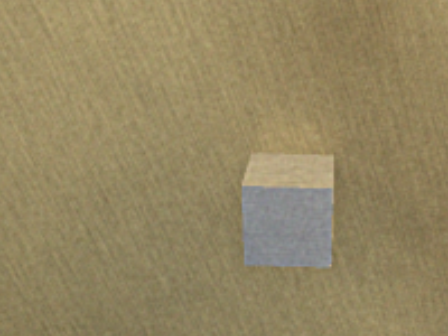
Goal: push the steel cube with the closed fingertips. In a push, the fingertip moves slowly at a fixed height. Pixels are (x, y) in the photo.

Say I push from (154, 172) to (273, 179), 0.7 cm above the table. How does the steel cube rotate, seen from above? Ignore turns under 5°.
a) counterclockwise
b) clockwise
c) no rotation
b
